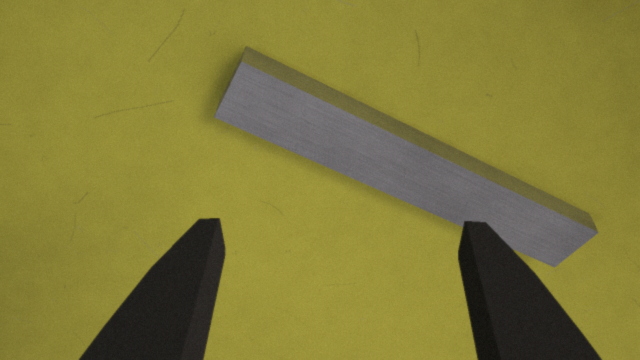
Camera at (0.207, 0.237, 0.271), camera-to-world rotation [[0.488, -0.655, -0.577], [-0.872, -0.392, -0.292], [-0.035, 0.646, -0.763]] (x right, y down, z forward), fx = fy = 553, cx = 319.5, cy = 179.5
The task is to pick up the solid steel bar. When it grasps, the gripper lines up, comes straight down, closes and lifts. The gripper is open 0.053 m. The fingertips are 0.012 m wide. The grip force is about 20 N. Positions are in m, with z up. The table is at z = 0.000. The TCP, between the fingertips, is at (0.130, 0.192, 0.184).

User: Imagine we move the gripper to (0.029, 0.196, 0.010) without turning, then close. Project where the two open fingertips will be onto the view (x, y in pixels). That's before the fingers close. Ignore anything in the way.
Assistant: (199, 116) and (292, 117)

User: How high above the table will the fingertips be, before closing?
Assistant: 0.010 m

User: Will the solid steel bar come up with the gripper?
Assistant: No.

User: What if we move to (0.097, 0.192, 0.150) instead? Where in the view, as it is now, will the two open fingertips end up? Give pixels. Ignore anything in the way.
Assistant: (200, 216) and (373, 218)

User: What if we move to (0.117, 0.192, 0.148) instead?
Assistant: (226, 171) and (411, 172)

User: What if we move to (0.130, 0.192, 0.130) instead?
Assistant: (253, 102) and (431, 103)

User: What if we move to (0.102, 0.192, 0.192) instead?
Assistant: (173, 323) and (392, 327)

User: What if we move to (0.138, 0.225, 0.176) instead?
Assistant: (95, 125) and (348, 126)
